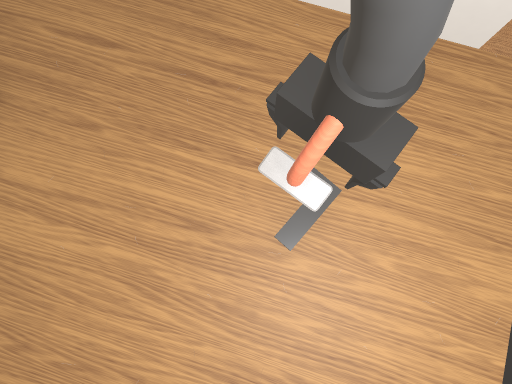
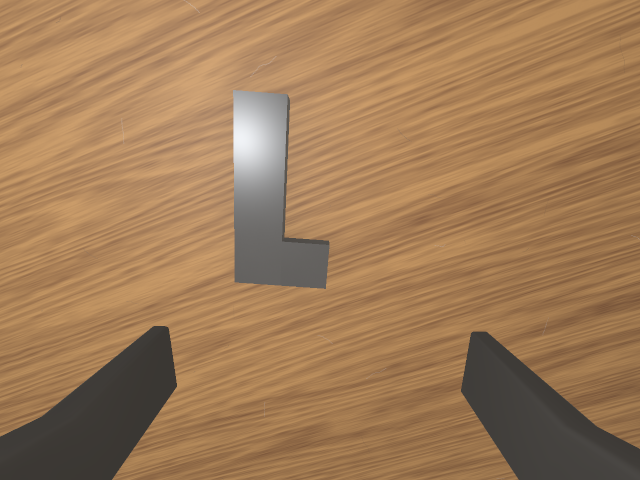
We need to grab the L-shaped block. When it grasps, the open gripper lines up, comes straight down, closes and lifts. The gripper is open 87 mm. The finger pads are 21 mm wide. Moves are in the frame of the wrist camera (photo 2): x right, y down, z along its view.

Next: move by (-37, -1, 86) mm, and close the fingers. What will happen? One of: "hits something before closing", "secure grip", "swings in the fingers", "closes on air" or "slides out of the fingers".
slides out of the fingers

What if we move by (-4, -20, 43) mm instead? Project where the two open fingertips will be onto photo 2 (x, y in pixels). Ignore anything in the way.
(218, 272) and (404, 275)

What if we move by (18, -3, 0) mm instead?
(233, 349) and (525, 354)

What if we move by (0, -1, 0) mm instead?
(173, 354) and (465, 359)

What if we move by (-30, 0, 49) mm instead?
(169, 311) and (346, 314)

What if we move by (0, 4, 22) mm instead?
(206, 341) and (434, 345)

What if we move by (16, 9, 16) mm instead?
(242, 363) and (484, 367)
